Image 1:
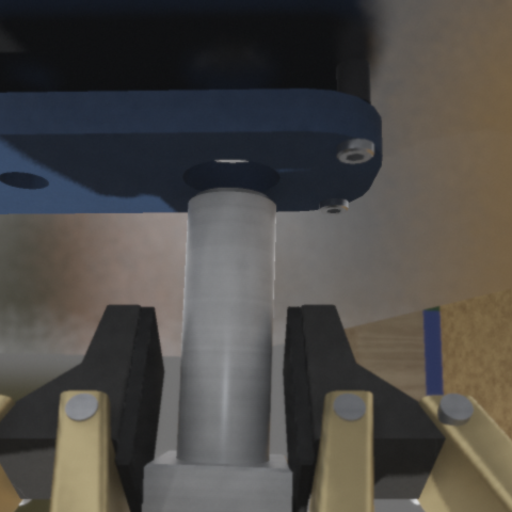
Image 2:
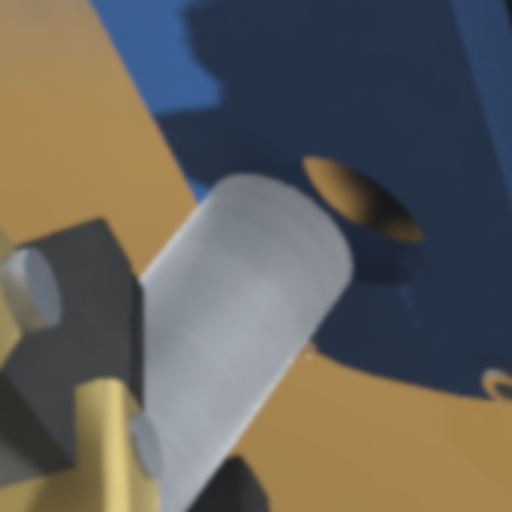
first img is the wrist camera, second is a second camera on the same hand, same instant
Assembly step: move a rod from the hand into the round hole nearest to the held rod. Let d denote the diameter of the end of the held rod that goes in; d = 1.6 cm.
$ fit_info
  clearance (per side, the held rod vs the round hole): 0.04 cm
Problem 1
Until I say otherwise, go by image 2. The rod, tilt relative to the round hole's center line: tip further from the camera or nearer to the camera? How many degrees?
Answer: Further, 1.4 degrees
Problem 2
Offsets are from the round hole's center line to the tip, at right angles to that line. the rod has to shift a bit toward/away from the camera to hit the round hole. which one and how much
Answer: toward, 4.0 mm
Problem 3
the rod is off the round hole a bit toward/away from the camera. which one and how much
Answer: away, 4.0 mm
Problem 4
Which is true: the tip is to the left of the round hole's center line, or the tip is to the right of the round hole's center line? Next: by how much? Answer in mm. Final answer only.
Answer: Left, 4.5 mm
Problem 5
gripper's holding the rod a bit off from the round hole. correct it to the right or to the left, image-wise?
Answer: to the right
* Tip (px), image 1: (232, 200)
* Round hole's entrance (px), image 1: (231, 178)
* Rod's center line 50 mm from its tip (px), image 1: (221, 483)
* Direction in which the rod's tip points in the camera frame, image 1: [0.03, -0.99, 0.13]
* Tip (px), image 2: (285, 229)
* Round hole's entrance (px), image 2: (345, 224)
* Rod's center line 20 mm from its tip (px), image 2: (172, 378)
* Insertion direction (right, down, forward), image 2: [0.55, -0.74, 0.39]
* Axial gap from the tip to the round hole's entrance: 1.9 mm
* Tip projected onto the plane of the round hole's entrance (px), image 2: (294, 216)
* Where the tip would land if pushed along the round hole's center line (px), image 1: (232, 190)
